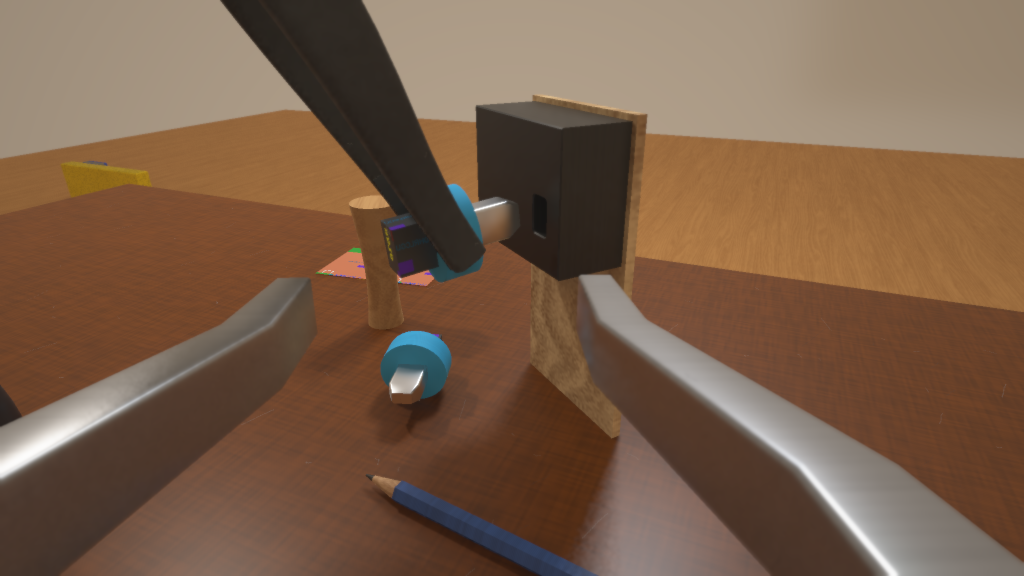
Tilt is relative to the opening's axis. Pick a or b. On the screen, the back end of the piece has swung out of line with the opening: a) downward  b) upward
a
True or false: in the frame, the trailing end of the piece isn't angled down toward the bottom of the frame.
False
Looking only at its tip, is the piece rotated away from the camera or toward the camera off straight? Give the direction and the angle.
Toward the camera, 2°
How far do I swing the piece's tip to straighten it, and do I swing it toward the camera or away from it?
2°, away from the camera
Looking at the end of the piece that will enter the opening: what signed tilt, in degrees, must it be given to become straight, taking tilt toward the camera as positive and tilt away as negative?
-2°
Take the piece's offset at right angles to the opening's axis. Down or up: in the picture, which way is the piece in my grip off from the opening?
up
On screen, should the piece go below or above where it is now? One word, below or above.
below
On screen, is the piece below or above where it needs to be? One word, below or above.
above
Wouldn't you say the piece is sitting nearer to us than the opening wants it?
No
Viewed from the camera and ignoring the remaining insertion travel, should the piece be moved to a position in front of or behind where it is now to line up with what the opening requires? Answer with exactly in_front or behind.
in_front
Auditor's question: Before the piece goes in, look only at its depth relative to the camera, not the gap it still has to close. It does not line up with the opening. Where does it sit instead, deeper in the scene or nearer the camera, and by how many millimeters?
Deeper in the scene, 3.8 mm
